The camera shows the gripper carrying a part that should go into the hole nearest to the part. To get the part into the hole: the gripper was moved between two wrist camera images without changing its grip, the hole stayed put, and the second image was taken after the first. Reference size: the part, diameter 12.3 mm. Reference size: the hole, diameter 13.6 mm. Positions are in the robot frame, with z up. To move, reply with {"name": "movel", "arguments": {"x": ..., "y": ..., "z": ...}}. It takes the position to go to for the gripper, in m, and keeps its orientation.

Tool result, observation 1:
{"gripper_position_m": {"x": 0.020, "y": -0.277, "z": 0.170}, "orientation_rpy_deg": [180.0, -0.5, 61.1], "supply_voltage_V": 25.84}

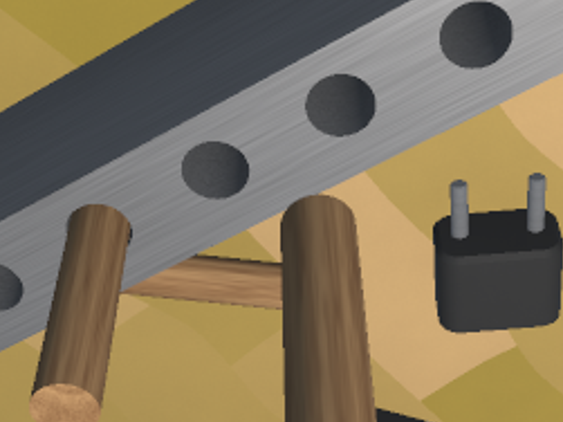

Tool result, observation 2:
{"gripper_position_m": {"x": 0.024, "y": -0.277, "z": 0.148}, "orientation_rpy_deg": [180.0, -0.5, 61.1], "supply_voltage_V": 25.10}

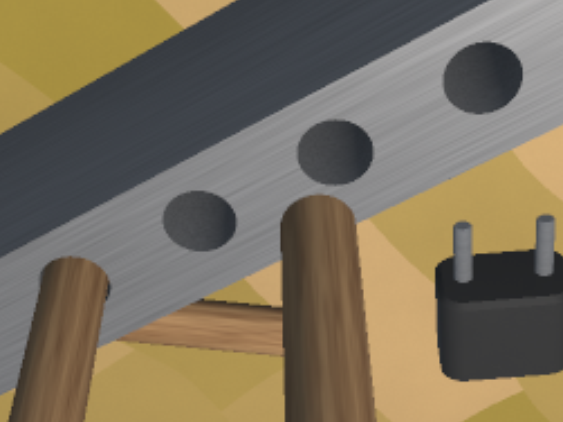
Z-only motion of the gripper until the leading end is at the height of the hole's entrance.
{"name": "movel", "arguments": {"x": 0.024, "y": -0.277, "z": 0.126}}
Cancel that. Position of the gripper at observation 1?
{"x": 0.020, "y": -0.277, "z": 0.170}
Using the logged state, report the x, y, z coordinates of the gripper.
{"x": 0.024, "y": -0.277, "z": 0.148}
